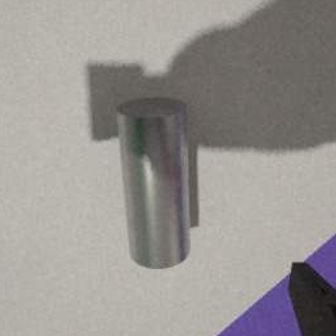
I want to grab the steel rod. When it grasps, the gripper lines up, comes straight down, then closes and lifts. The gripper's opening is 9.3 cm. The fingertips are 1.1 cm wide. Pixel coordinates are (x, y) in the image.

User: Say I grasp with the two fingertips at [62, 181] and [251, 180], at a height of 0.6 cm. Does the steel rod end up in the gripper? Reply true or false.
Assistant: true
